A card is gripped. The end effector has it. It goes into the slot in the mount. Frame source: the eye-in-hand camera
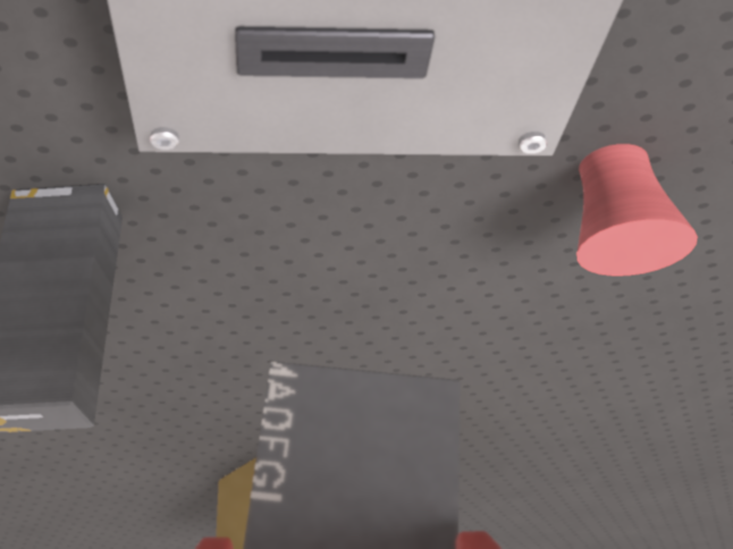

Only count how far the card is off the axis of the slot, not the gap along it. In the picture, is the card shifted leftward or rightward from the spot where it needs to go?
It's shifted rightward.

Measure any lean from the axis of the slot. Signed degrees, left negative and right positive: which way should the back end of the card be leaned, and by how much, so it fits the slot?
+7.4°

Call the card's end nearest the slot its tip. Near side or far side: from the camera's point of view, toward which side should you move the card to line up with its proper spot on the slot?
Far side

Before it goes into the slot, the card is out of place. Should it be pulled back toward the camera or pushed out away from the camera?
Pushed out

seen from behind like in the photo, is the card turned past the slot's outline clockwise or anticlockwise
anticlockwise
